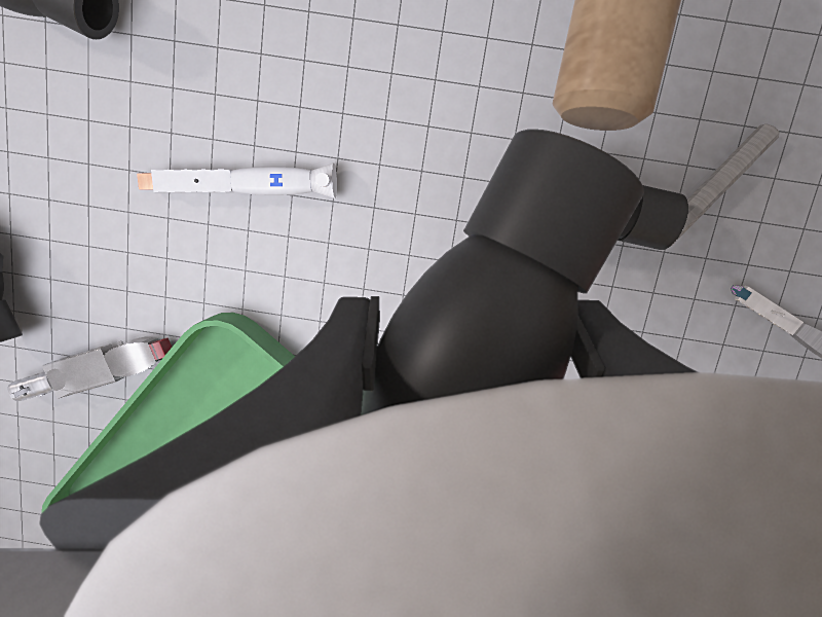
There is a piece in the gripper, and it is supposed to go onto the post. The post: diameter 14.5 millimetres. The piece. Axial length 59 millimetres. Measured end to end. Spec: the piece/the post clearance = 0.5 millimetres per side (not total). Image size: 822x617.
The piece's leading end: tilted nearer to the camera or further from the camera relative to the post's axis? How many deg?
6° further
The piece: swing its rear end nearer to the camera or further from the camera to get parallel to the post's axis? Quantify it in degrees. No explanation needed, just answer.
6° further
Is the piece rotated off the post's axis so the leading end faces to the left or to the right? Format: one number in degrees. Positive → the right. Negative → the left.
16
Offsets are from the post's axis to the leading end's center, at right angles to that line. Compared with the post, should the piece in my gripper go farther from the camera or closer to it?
It should go closer to the camera.
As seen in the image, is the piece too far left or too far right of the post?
Too far left
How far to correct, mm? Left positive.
-1.7 mm
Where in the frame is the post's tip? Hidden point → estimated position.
(598, 119)
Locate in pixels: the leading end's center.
(576, 166)
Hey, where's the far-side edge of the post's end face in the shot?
(595, 130)
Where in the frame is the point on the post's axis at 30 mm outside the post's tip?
(553, 311)
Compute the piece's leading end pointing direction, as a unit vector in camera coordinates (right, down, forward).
[0.47, -0.88, -0.11]
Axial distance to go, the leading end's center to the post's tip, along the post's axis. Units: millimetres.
6.2 mm
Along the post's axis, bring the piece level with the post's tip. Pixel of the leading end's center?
(584, 127)
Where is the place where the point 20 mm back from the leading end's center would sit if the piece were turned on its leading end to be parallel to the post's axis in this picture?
(548, 285)
